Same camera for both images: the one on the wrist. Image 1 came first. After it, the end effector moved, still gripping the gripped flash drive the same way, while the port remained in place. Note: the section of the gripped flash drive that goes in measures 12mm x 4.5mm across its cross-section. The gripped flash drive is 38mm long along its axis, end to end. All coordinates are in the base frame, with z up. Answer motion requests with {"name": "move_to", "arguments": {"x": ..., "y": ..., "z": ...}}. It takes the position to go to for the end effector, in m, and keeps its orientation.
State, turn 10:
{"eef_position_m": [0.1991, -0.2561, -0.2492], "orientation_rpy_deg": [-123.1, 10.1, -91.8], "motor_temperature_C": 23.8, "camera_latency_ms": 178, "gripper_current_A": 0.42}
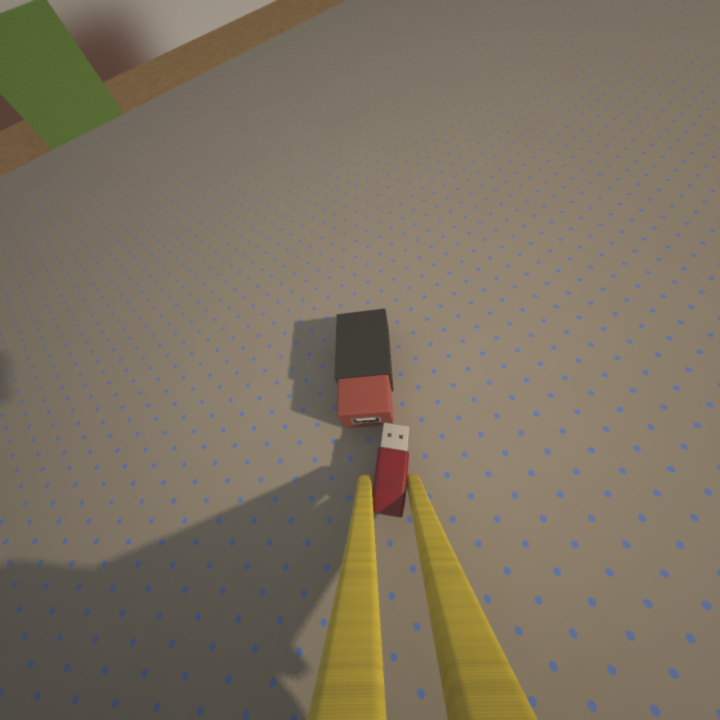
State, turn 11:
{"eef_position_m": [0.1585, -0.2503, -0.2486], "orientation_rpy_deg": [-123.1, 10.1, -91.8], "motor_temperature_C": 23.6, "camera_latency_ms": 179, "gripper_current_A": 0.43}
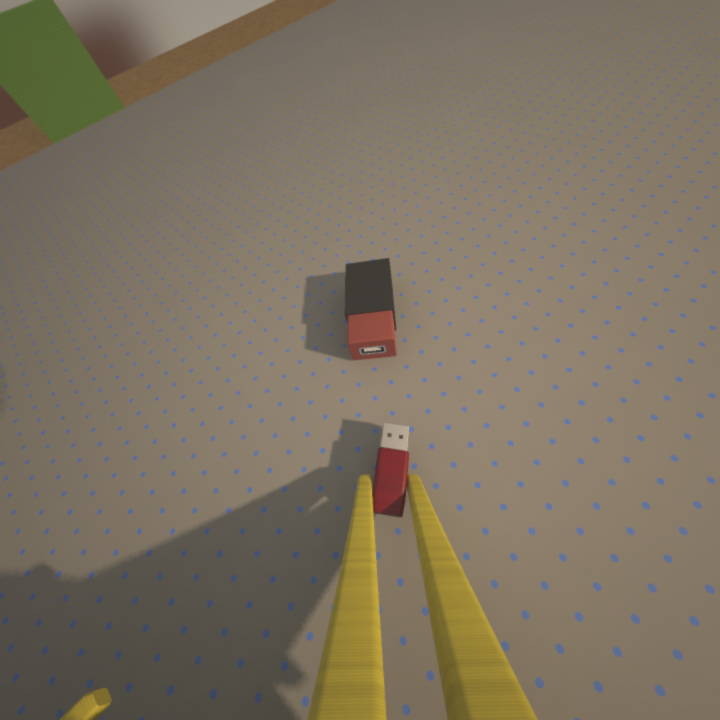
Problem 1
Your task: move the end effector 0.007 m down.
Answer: {"name": "move_to", "arguments": {"x": 0.1585, "y": -0.2503, "z": -0.2556}}

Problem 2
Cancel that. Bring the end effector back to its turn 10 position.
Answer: {"name": "move_to", "arguments": {"x": 0.1991, "y": -0.2561, "z": -0.2492}}
